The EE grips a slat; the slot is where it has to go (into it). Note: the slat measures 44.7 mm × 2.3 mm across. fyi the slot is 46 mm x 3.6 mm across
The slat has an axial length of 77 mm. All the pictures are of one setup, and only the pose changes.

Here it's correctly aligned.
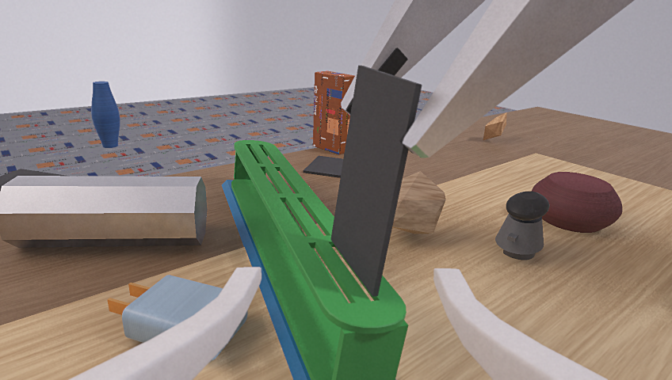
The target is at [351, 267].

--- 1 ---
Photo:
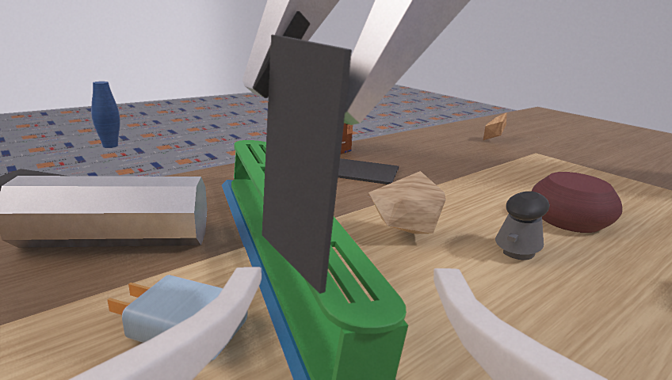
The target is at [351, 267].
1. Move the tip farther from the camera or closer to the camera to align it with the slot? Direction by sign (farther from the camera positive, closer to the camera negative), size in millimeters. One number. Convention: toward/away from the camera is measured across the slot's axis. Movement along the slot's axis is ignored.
17.4

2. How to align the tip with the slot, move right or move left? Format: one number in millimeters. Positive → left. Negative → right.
-23.8

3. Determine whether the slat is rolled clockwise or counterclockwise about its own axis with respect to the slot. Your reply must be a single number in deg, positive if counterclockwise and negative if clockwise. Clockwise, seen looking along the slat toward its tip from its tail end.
13

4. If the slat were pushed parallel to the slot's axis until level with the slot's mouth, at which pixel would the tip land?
[287, 281]

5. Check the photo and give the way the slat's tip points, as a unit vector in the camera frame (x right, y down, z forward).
[-0.10, 0.93, 0.36]

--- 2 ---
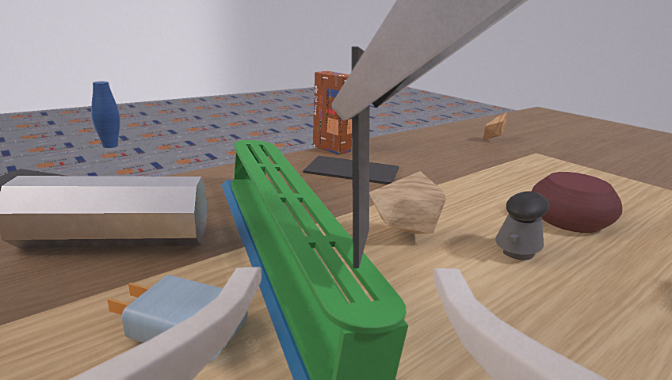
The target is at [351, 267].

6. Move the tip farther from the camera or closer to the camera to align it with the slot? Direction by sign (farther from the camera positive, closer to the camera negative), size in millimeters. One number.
-4.0

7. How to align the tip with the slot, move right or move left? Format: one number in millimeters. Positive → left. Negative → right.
2.8

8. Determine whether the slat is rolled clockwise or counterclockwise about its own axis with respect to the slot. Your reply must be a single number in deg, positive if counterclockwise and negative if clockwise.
-30

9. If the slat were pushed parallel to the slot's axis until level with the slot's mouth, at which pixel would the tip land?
[358, 264]

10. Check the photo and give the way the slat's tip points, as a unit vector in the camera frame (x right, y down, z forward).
[0.02, 0.97, 0.24]

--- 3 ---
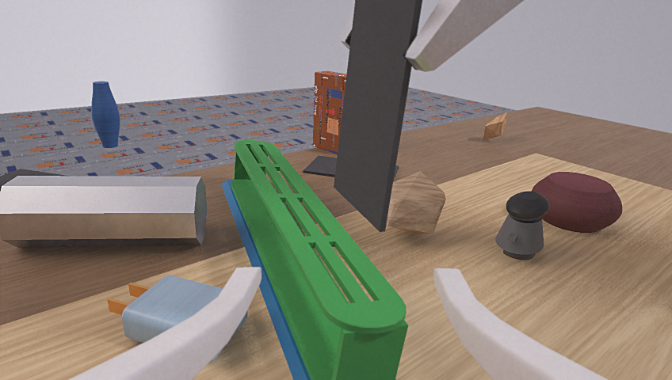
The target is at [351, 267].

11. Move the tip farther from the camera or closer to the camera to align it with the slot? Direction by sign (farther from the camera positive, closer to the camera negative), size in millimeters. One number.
1.2

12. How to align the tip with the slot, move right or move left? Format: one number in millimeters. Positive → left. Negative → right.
-2.2

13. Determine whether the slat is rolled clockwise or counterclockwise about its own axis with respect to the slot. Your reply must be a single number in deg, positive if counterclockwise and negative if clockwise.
0

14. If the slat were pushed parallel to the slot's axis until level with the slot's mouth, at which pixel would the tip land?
[345, 268]

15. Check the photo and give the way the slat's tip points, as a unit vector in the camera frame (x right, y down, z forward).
[-0.11, 0.94, 0.33]

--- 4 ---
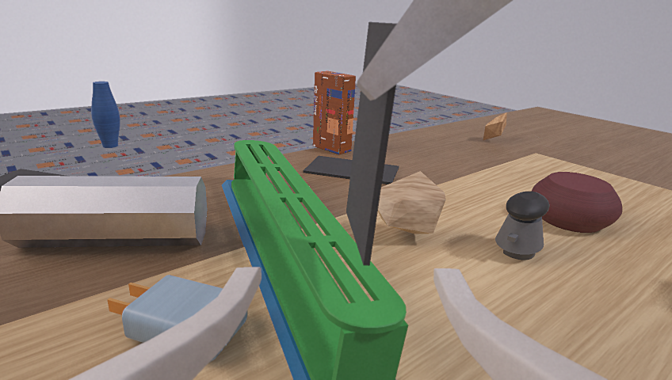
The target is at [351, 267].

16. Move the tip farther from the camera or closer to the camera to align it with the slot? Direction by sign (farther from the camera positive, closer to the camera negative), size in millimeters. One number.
5.8

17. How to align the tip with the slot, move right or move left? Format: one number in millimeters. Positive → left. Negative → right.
-0.3

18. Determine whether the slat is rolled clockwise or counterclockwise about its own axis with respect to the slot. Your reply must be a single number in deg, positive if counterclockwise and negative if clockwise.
-15

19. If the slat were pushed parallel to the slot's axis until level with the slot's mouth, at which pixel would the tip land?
[349, 275]

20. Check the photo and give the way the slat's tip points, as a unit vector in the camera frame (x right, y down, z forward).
[-0.10, 0.93, 0.35]

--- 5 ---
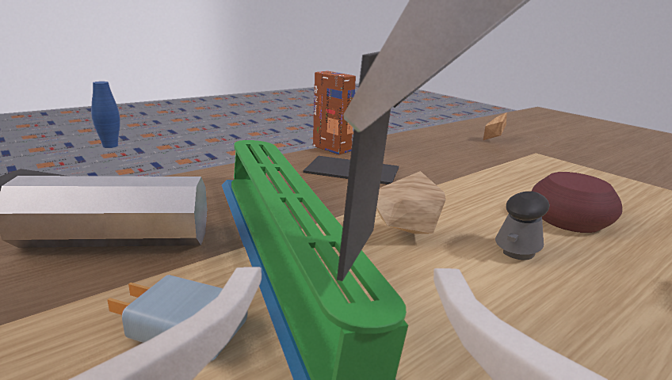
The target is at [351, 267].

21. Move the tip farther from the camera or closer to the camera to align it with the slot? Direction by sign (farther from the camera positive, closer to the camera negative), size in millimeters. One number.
2.5

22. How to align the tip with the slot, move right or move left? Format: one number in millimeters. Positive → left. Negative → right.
1.2

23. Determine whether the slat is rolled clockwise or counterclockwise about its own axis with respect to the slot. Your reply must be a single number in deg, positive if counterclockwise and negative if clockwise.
-39

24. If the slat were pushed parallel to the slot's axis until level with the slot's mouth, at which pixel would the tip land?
[353, 271]

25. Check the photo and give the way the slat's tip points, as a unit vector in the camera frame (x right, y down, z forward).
[-0.10, 0.92, 0.37]

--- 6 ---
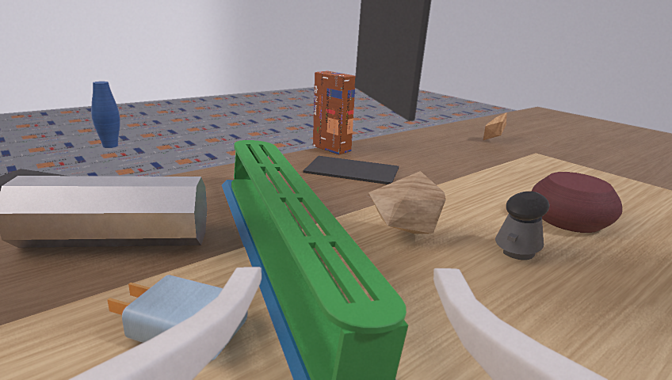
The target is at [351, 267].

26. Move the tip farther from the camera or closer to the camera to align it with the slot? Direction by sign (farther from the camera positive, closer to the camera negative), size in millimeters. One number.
0.0

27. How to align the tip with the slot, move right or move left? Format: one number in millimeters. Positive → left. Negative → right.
0.0

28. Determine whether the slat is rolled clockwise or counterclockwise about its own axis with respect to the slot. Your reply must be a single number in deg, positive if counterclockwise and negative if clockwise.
0

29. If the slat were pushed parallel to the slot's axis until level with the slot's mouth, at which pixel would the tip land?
[351, 268]

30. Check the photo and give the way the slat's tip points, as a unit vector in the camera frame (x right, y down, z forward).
[-0.06, 0.90, 0.44]

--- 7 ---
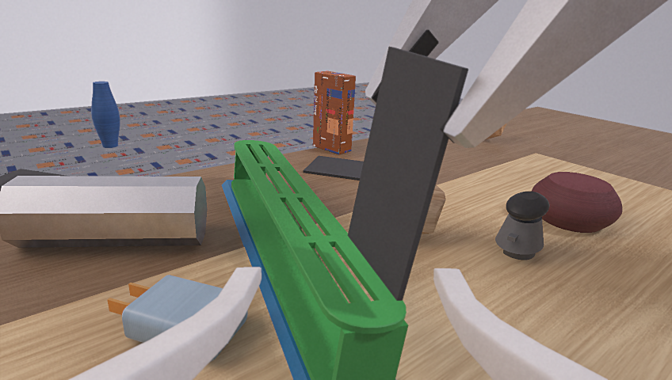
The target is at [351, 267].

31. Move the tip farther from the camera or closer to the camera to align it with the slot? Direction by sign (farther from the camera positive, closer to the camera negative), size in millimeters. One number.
11.3

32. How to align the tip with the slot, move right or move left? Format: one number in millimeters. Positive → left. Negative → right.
7.7

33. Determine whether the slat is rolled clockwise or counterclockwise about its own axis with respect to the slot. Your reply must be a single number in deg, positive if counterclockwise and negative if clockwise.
0

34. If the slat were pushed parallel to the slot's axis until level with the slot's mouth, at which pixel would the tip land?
[367, 286]

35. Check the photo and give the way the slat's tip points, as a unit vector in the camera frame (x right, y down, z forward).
[-0.18, 0.91, 0.36]
